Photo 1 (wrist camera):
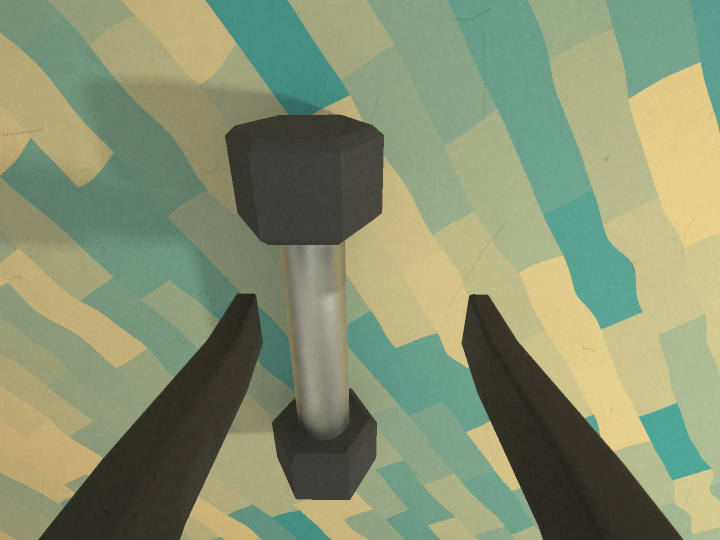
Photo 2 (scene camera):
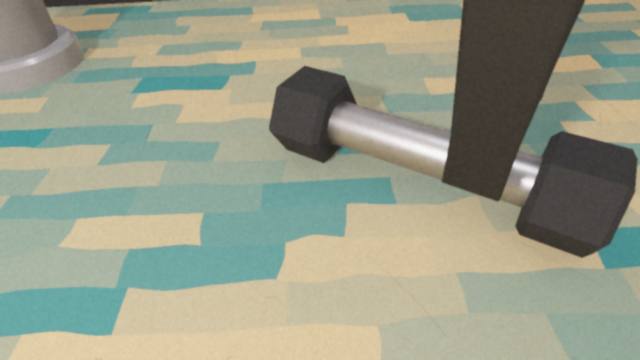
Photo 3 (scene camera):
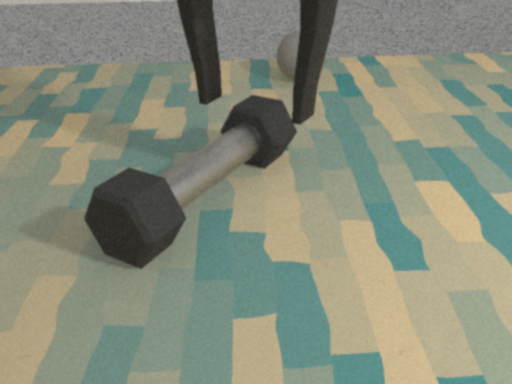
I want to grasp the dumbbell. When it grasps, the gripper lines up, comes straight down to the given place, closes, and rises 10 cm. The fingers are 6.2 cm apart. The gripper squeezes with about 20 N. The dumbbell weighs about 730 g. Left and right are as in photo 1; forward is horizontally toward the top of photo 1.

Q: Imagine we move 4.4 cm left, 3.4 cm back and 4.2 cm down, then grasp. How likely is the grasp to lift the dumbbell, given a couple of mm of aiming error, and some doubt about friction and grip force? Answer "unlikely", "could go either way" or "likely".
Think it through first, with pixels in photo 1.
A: Open fingertips: (187, 323) and (330, 324)
Their height above the table: 1.2 cm
Way in: a finger hits the dumbbell at (328, 372).
Answer: unlikely

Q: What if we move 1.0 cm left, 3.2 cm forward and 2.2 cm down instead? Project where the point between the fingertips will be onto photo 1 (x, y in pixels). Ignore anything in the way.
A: (330, 194)

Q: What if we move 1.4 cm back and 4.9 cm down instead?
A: (362, 275)

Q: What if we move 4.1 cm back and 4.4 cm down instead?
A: (362, 334)

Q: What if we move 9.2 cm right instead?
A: (667, 321)

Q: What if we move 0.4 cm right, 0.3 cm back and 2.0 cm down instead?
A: (375, 292)

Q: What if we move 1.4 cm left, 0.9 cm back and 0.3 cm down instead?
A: (317, 336)

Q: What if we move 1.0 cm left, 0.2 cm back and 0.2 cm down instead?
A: (329, 320)
